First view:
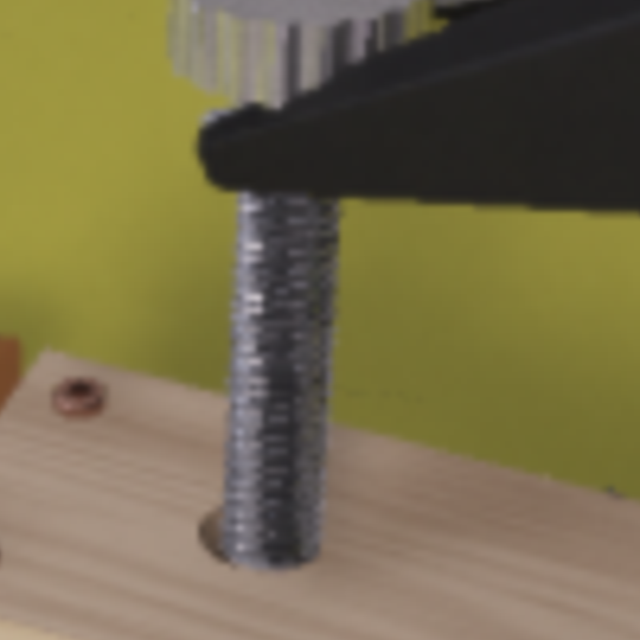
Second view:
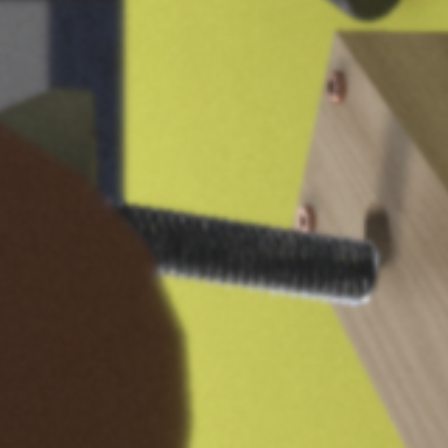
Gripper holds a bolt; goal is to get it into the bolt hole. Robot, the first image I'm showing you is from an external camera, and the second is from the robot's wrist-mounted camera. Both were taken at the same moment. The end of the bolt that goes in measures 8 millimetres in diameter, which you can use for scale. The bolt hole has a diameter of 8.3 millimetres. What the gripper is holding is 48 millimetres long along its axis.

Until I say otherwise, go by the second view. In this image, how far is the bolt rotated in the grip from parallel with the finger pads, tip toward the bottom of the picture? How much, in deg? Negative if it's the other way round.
12
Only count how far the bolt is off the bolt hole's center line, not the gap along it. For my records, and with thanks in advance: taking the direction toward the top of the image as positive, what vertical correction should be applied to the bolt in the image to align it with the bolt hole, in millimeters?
+5 mm
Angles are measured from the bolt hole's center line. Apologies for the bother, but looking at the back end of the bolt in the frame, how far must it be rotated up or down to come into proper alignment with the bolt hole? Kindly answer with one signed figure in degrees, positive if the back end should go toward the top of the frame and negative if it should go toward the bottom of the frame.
-11°
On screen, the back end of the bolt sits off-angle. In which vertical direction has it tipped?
Up
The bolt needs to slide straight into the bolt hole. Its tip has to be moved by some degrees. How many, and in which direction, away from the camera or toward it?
4 degrees, toward the camera.
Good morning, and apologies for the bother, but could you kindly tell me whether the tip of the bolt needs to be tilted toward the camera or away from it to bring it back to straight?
Toward
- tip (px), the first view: (270, 550)
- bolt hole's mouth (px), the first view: (251, 533)
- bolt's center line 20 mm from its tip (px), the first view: (283, 317)
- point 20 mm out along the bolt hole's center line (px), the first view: (258, 331)
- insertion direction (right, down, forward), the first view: [0.08, 0.71, 0.70]
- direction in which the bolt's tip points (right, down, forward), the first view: [0.04, 0.84, 0.54]
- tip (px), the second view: (366, 272)
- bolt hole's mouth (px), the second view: (377, 234)
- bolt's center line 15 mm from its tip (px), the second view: (255, 255)
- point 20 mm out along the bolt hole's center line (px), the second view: (223, 243)
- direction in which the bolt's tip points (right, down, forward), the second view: [0.88, 0.19, 0.44]
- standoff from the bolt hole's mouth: 2 mm
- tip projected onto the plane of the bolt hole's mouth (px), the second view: (380, 271)
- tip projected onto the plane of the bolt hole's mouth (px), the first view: (270, 569)
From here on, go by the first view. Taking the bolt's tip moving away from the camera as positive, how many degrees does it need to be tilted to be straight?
12°
